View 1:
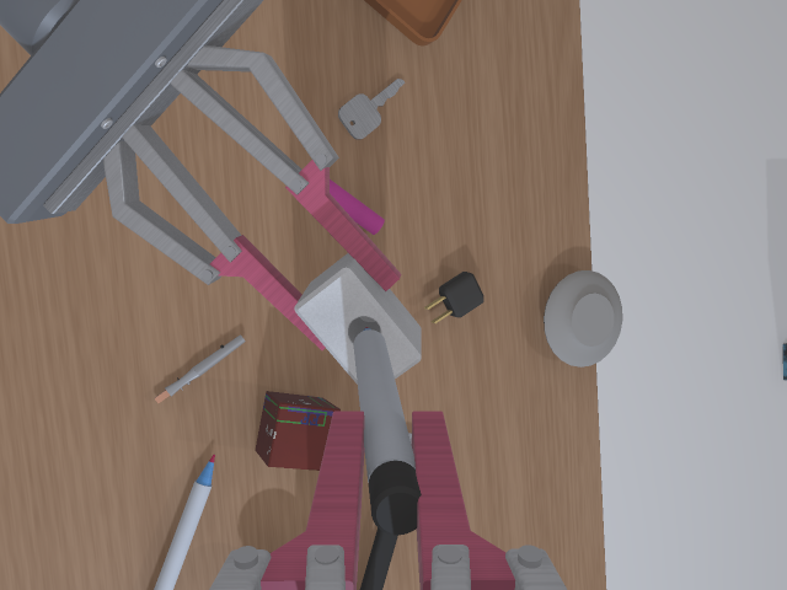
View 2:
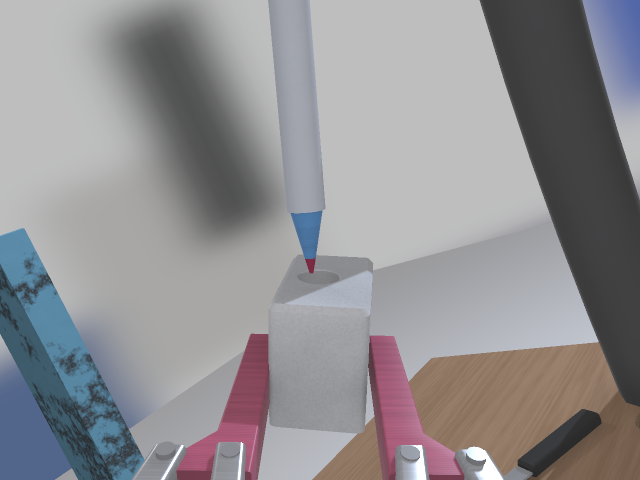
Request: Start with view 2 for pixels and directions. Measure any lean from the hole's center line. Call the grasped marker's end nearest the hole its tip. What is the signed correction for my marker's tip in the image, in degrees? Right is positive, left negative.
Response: -5°

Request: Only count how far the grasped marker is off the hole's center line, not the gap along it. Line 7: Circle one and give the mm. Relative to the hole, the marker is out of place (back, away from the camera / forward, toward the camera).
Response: Forward, toward the camera, 1 mm

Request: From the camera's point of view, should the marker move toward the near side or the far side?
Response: Toward the far side.

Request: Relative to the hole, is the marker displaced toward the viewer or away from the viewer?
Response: Toward the viewer

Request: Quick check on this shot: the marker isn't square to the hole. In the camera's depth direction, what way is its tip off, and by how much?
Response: Toward the camera, 5°

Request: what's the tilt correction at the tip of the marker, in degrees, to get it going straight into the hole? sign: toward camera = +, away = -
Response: -5°

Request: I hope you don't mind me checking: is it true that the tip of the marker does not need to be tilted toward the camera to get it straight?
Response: Yes

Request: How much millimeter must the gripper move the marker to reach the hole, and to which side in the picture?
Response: 2 mm to the right

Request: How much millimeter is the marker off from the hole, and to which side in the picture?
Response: 2 mm to the left
